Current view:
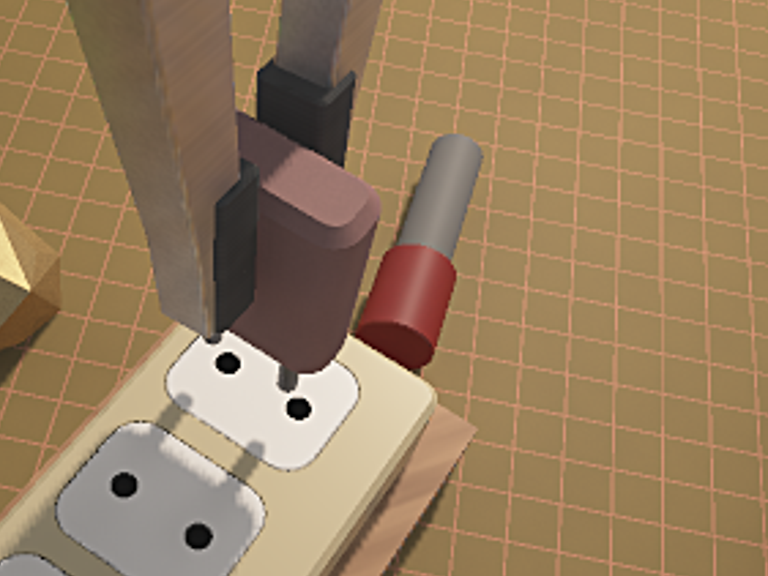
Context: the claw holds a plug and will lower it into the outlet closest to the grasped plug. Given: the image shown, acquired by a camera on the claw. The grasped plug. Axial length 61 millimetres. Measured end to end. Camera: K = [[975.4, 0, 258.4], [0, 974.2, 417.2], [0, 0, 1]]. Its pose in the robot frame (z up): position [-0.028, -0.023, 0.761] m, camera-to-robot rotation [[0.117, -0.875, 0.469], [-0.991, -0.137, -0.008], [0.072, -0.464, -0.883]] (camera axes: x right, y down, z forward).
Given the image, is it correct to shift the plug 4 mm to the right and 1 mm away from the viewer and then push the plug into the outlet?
Yes. It's already straight, so go ahead.

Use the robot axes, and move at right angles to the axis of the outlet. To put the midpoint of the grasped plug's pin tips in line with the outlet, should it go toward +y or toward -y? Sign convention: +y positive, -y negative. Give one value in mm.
-4

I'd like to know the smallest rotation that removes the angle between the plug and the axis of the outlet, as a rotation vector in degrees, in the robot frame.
[0, 1, 0]

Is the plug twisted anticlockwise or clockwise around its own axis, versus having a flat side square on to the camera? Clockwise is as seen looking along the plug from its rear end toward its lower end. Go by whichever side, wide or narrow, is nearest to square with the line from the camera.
Clockwise

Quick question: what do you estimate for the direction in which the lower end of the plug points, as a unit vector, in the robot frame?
[0.01, 0.00, -1.00]

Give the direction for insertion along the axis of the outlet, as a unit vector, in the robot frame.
[0.00, 0.00, -1.00]

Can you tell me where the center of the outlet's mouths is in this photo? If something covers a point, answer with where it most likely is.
(262, 385)

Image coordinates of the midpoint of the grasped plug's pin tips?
(249, 360)

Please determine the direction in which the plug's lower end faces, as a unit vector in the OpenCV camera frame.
[-0.07, 0.45, 0.89]

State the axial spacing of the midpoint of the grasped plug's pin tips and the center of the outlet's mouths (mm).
12

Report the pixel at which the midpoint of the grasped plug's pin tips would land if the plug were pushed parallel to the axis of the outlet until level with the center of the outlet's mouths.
(246, 388)
